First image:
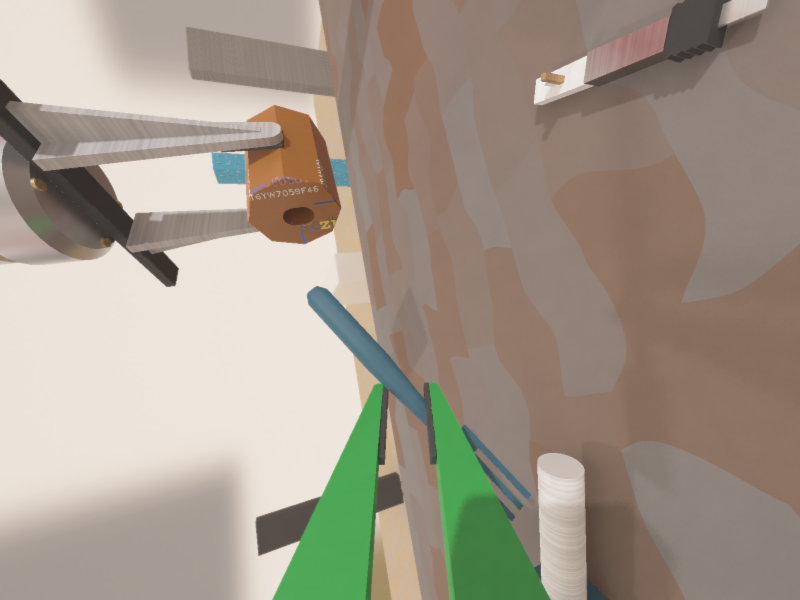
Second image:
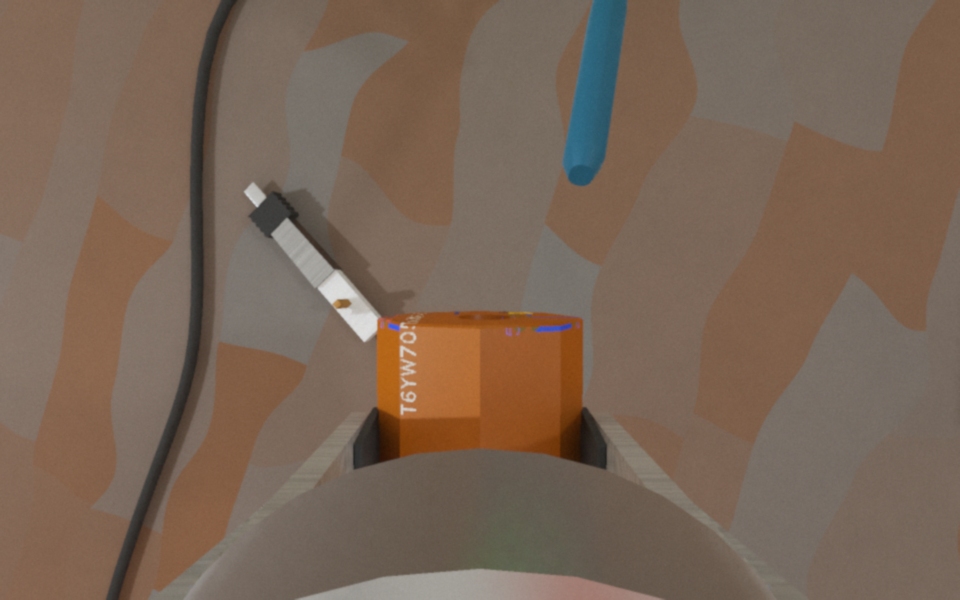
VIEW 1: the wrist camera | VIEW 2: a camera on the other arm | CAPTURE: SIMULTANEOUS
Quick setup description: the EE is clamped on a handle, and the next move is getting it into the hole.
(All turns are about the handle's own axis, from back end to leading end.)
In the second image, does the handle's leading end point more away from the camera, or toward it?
toward
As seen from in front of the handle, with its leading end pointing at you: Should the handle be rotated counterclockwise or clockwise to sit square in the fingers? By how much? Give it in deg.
clockwise, 10 degrees
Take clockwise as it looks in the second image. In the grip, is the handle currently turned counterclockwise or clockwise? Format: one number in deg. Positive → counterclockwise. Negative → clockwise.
10
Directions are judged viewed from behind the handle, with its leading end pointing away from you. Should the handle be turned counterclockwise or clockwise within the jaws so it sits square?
counterclockwise
